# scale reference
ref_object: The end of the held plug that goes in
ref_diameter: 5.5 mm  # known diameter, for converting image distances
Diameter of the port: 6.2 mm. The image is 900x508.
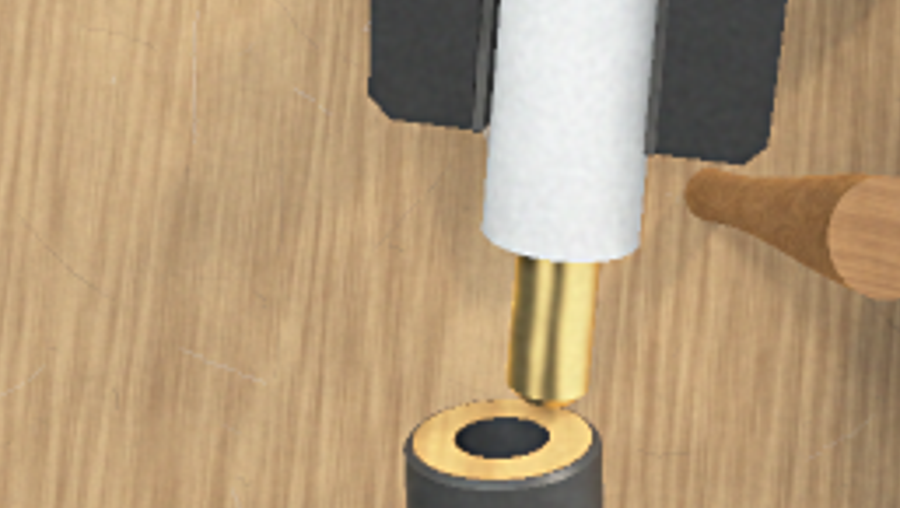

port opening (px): (502, 437)
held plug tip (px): (546, 394)
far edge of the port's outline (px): (502, 417)
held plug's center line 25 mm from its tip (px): (579, 22)
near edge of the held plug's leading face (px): (547, 407)
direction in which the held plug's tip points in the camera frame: [-0.08, 0.98, 0.16]
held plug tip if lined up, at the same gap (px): (501, 412)
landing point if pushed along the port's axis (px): (547, 420)
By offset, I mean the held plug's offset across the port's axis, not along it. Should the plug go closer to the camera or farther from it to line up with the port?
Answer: Closer
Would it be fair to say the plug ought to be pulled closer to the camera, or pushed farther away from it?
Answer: pulled
